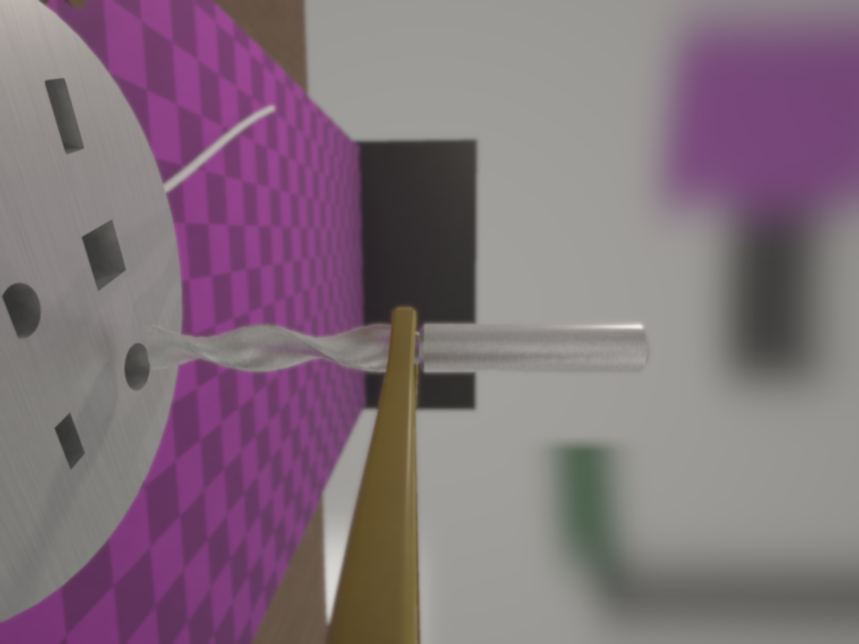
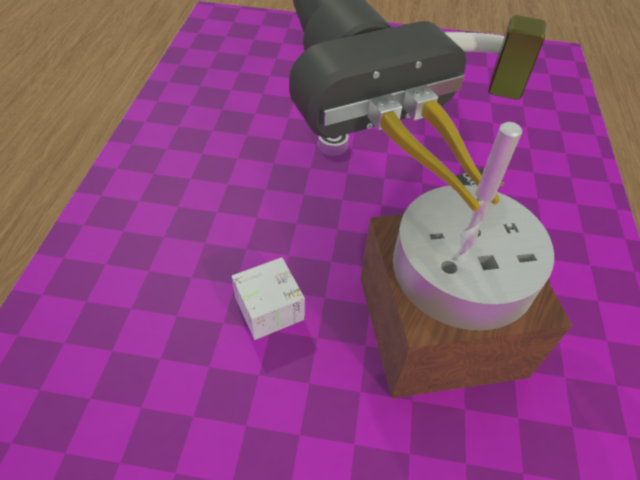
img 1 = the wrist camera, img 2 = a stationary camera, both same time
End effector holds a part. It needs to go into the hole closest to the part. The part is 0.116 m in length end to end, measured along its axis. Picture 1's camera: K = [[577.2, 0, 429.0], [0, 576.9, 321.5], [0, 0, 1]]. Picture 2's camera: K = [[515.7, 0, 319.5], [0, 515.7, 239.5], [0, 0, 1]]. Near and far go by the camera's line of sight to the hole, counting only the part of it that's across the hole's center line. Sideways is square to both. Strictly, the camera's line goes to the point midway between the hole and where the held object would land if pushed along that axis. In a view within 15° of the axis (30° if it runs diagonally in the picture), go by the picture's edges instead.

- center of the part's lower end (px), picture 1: (152, 347)
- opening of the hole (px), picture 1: (137, 366)
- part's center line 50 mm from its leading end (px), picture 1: (361, 347)
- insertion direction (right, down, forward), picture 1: [-1.00, 0.00, 0.03]
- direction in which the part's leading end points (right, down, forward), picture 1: [-1.00, 0.00, 0.02]
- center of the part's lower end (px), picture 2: (459, 258)
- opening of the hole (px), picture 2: (449, 267)
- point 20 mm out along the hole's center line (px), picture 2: (455, 249)
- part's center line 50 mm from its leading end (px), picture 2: (478, 211)
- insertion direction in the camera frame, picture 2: [-0.03, 0.63, 0.77]
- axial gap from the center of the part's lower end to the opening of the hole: 6.1 mm
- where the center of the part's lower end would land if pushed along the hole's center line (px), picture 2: (457, 263)
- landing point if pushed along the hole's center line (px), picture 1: (126, 347)
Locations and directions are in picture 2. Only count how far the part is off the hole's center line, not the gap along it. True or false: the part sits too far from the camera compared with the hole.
True
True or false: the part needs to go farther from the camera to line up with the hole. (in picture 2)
False
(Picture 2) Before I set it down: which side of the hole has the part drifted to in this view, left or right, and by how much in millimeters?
Right, 4.2 millimeters
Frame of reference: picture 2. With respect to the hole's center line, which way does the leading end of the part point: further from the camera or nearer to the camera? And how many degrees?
further, 1°
